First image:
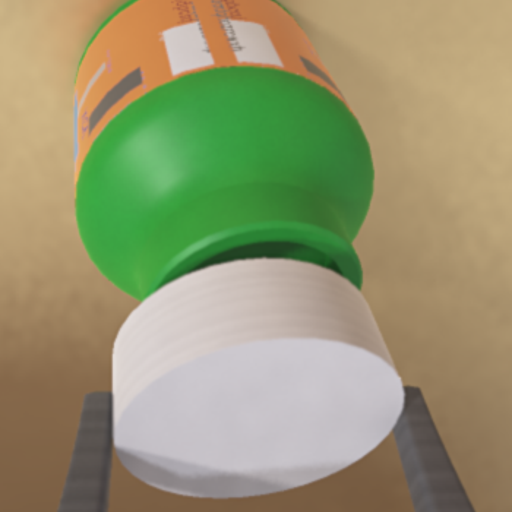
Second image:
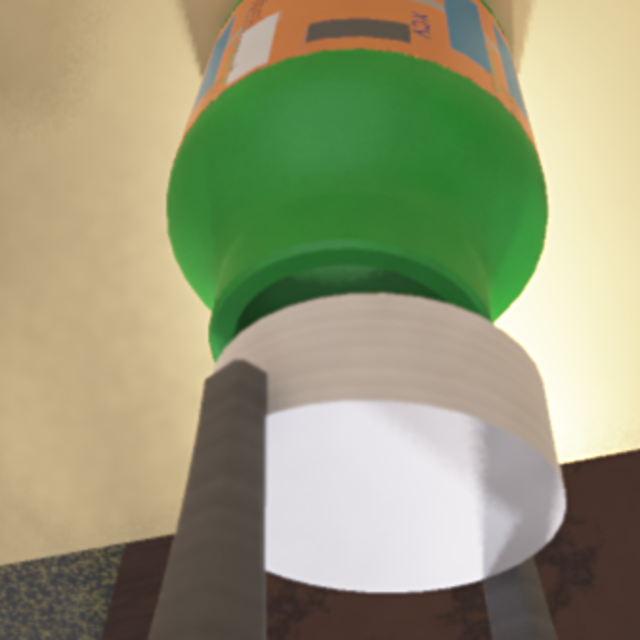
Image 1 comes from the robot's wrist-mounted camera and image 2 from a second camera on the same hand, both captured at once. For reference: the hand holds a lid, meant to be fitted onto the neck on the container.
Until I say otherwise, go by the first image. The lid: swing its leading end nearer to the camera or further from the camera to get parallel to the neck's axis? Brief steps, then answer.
Leading end at x=243, y=351
10 mm back along its center line: x=252, y=391
If it were straight, that would be at x=253, y=392
The difference has a component of 1.1 px nearer to the camera
At about 2.59 px/mm, that's 1.1 / 2.59 = 0.4 mm
Its rear end leans asin(0.4 / 10) = 2° that way, so its leading end points further from the camera
So: Nearer

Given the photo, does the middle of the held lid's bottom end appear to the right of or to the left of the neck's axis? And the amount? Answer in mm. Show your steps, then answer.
Leading end at x=243, y=351, neck at x=255, y=307
Gap along the axis ≈ 9.9 mm
Pushed straight on, it lands at x=234, y=314
Its miss has a component of 21.9 px to the left
Scale that way ≈ 4.5 px/mm
Offset = 21.9 / 4.5 = 4.9 mm
So: Left, 4.9 mm

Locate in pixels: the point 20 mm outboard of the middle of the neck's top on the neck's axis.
x=277, y=384

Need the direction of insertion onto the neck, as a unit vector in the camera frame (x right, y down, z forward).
[-0.16, -0.69, 0.70]

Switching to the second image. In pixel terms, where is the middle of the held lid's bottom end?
x=375, y=407

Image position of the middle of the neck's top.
x=349, y=353

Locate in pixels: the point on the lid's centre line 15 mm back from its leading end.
x=374, y=489

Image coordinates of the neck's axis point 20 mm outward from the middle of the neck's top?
x=345, y=450

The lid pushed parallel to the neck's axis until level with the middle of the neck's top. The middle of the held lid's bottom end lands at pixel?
x=375, y=361
